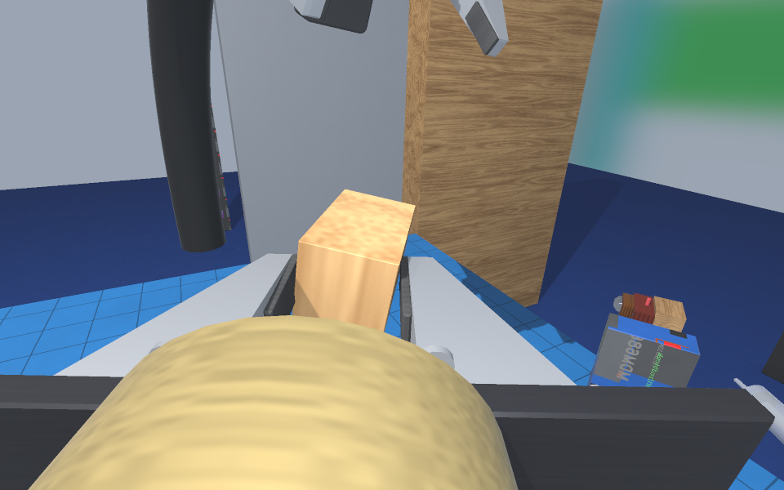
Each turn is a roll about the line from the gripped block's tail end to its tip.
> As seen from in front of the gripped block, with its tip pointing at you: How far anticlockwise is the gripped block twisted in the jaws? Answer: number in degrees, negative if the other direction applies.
9.6
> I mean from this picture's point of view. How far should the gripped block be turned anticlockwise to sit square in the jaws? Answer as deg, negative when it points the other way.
9.6
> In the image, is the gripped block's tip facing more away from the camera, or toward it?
away
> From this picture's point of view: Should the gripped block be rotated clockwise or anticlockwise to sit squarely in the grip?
anticlockwise
